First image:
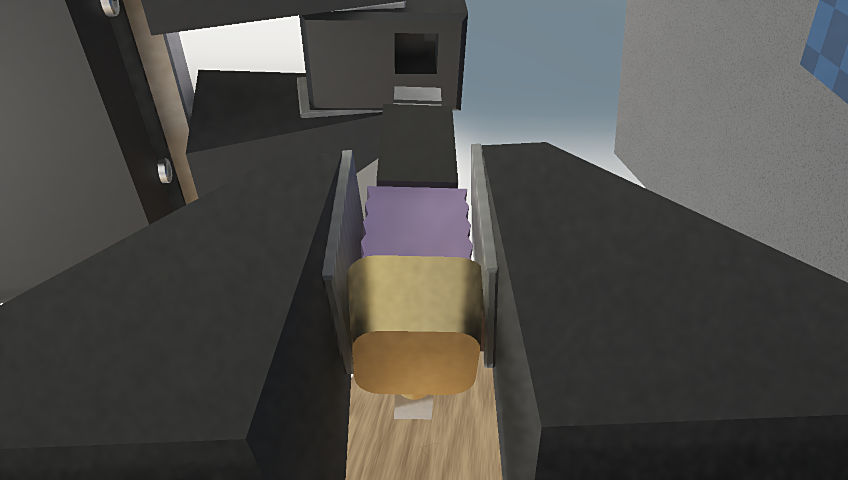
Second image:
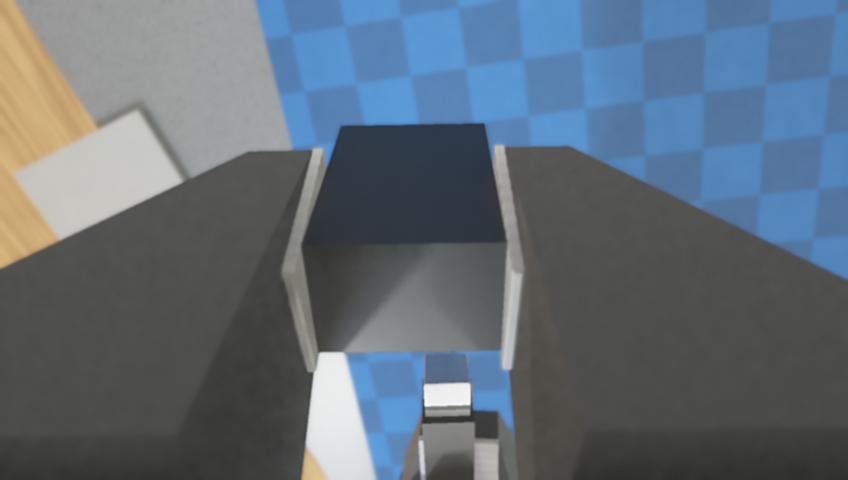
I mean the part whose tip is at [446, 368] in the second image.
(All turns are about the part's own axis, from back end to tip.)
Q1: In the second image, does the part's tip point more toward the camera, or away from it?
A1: Toward

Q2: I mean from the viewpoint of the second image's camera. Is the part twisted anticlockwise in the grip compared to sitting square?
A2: Yes

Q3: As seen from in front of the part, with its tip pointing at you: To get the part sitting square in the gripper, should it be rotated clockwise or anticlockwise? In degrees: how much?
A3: Clockwise, 5°
